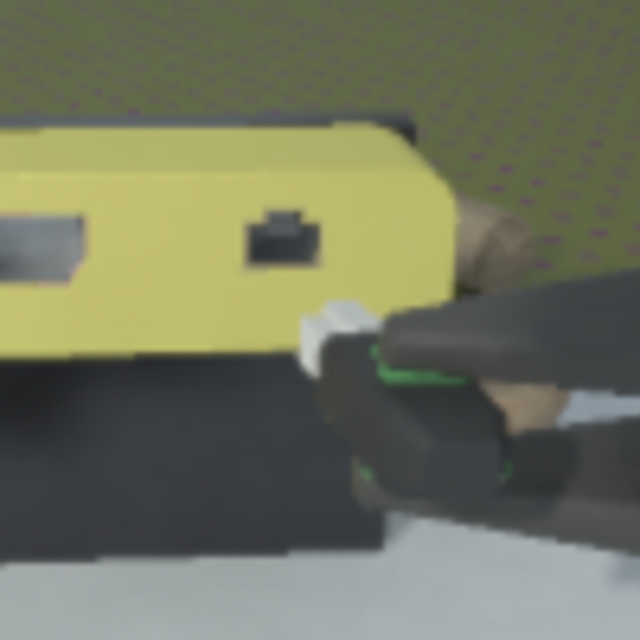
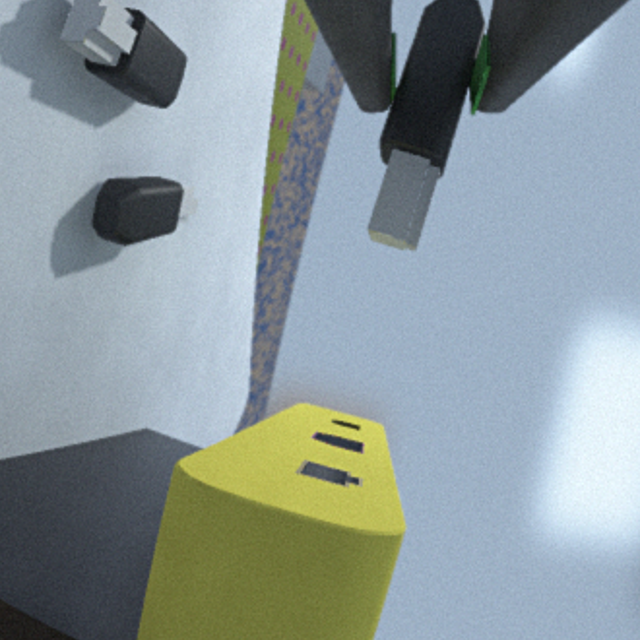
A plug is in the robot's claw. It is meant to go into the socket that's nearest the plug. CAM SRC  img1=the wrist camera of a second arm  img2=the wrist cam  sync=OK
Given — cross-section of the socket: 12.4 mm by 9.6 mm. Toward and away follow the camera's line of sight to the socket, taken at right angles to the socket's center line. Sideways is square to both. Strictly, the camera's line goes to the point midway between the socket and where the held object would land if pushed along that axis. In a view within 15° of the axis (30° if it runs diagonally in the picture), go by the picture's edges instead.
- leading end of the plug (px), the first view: (338, 336)
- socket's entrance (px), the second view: (325, 473)
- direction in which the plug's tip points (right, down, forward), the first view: [-0.17, -0.29, 0.94]
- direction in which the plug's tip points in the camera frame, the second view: [-0.29, 0.94, -0.19]
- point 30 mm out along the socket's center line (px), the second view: (369, 305)
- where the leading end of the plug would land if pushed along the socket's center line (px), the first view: (283, 245)
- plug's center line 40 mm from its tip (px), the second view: (448, 45)
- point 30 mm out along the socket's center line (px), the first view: (320, 307)
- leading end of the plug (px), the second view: (386, 241)
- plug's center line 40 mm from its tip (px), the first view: (435, 440)
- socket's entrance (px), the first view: (282, 245)
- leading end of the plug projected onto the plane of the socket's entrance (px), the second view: (324, 472)
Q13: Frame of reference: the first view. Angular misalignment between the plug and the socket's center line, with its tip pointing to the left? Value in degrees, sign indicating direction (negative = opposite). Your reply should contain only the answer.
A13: 5
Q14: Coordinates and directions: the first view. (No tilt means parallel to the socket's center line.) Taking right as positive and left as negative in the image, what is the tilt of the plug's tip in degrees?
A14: -5°
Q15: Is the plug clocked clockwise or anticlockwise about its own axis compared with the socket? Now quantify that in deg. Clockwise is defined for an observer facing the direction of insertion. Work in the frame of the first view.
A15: clockwise, 2°
